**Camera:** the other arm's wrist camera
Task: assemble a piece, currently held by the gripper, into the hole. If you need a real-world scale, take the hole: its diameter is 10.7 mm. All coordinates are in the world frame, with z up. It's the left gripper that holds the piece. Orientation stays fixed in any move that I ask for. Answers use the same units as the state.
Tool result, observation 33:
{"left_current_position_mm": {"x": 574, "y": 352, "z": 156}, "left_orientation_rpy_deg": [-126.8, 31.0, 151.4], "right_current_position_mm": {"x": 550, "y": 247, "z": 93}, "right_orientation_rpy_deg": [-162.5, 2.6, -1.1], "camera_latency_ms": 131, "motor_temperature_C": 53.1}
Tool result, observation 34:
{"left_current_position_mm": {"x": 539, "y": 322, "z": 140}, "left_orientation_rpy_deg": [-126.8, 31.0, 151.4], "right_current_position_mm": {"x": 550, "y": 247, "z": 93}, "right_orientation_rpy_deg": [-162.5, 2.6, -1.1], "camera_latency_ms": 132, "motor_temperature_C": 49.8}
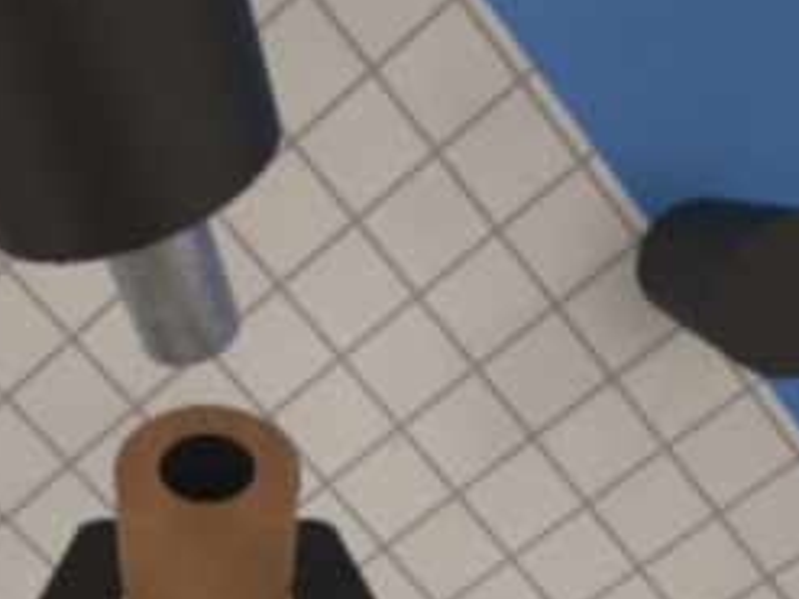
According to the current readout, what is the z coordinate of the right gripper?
93

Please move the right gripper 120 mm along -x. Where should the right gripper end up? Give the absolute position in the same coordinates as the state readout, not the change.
{"x": 430, "y": 247, "z": 93}
